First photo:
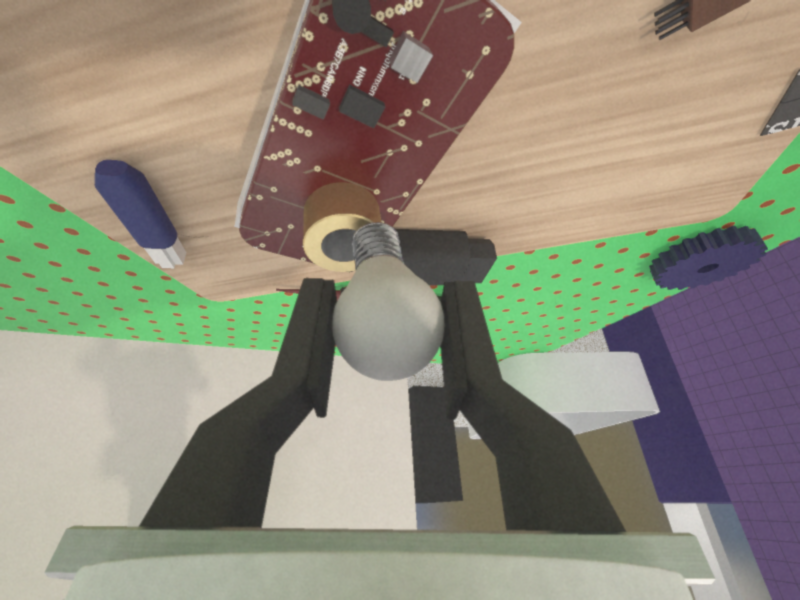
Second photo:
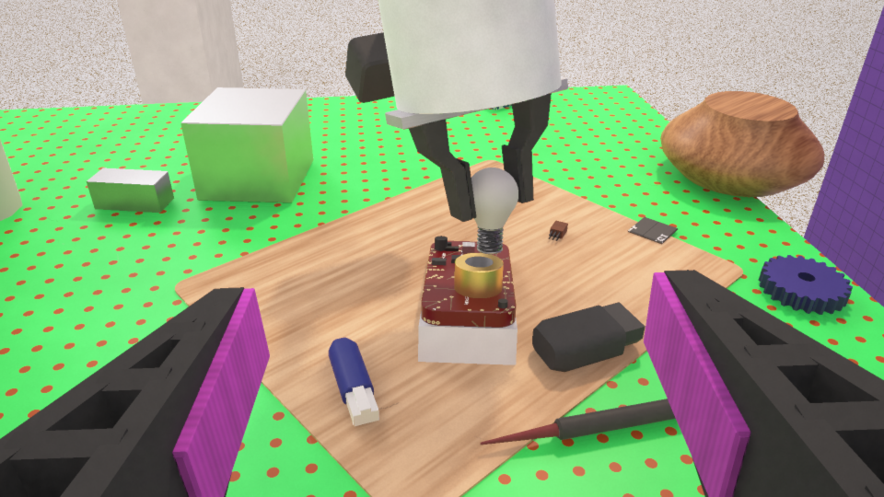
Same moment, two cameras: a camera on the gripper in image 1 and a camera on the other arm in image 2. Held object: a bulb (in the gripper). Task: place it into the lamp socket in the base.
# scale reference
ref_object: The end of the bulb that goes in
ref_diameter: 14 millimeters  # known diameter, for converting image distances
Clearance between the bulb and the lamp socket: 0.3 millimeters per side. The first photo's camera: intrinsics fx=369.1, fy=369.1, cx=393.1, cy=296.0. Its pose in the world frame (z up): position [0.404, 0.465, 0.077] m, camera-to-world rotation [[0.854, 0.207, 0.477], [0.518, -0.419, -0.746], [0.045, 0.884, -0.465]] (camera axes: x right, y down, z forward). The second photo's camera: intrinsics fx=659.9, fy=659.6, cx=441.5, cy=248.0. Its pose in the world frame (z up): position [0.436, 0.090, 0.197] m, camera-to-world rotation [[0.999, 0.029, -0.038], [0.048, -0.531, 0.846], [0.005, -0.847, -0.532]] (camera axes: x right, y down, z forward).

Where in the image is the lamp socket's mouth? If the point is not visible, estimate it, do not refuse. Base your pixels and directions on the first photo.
(344, 246)
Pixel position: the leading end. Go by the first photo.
(375, 238)
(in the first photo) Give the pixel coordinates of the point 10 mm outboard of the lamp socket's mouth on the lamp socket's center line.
(346, 270)
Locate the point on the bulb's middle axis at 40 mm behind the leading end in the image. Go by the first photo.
(393, 357)
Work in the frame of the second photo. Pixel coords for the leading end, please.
(489, 249)
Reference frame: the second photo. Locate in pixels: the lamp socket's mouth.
(479, 261)
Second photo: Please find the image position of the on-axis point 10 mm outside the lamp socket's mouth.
(479, 243)
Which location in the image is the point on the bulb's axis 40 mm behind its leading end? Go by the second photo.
(492, 176)
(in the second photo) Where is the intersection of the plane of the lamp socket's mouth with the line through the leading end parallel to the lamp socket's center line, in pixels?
(489, 255)
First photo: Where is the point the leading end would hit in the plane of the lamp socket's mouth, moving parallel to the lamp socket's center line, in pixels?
(373, 231)
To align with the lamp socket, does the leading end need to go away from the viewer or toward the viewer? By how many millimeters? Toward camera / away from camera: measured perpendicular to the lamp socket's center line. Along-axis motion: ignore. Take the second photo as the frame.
toward, 9.2 mm
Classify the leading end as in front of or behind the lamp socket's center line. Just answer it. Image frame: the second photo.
behind
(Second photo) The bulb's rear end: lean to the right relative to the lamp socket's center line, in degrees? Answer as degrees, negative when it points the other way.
0
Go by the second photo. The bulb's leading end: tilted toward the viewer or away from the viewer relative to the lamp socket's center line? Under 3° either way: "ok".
ok
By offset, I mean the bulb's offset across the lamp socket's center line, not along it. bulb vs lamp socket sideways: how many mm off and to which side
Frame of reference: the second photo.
5.3 mm, right
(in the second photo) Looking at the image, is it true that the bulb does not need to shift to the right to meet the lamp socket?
Yes
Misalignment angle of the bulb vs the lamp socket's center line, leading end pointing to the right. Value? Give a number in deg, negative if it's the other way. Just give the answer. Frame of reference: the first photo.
0
